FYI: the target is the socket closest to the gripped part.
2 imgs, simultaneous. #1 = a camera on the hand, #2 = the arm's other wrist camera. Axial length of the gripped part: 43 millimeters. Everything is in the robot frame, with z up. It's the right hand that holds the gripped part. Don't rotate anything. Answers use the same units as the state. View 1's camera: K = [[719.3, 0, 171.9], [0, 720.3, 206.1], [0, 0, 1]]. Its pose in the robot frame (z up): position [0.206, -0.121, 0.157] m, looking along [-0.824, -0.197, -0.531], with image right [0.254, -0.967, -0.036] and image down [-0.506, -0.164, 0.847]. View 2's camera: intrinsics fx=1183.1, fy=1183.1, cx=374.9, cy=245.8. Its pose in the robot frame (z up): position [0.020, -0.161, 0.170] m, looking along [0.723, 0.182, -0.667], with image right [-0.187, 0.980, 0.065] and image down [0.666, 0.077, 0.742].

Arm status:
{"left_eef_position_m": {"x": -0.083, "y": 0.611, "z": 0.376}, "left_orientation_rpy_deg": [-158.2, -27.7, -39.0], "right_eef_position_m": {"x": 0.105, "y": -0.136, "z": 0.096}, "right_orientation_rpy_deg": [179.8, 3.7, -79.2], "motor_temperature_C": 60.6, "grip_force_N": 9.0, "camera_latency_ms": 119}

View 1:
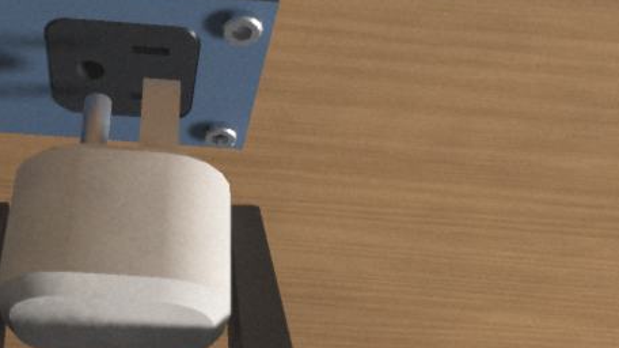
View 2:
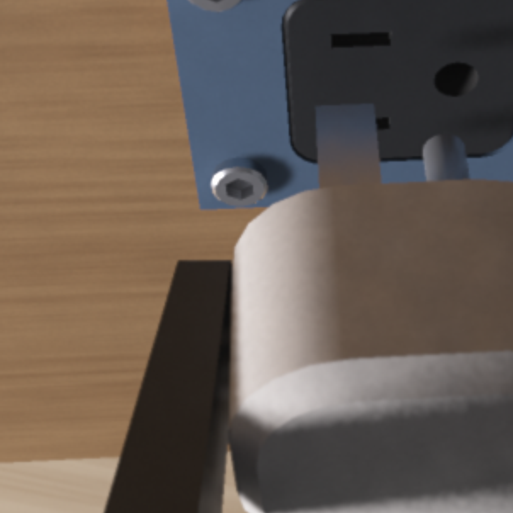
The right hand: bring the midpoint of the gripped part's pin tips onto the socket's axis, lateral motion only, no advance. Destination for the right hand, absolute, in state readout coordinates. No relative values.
{"x": 0.102, "y": -0.134, "z": 0.096}
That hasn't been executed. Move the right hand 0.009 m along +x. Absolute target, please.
{"x": 0.114, "y": -0.136, "z": 0.096}
